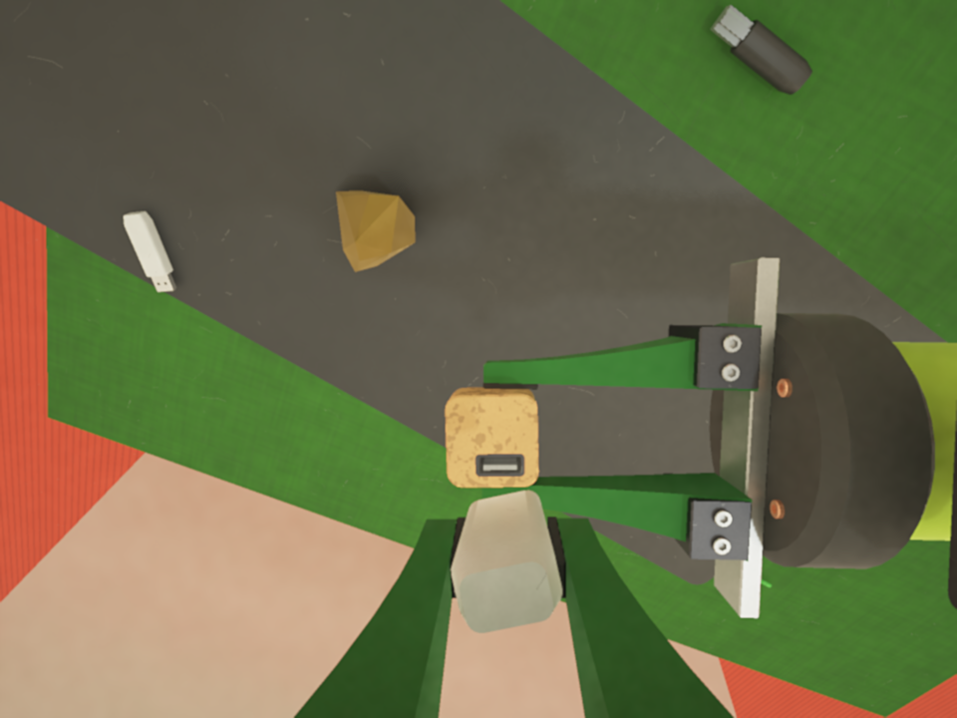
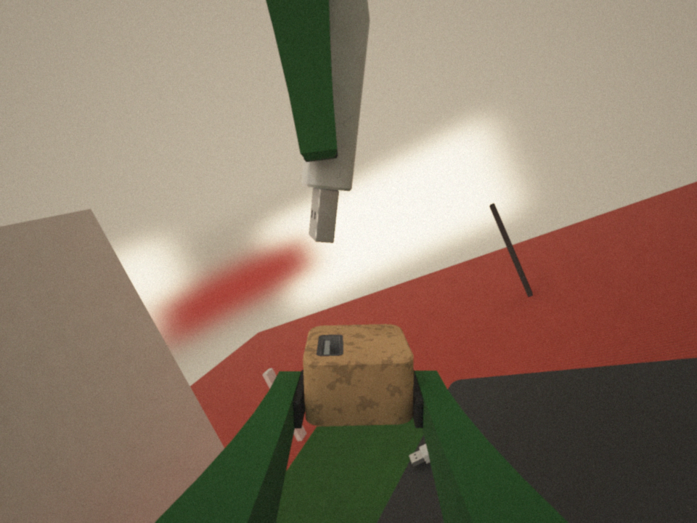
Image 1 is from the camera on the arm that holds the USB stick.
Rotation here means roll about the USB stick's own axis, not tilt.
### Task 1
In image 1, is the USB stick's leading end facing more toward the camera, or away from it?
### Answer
Away
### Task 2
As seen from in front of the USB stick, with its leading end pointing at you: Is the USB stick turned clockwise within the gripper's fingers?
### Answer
Yes
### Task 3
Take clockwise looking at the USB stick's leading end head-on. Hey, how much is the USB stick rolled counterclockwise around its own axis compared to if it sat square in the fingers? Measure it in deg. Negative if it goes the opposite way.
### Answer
-11
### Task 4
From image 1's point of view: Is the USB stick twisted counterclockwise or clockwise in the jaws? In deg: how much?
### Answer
11° counterclockwise
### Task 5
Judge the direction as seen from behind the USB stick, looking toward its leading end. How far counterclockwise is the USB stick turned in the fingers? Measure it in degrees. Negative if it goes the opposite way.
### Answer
11
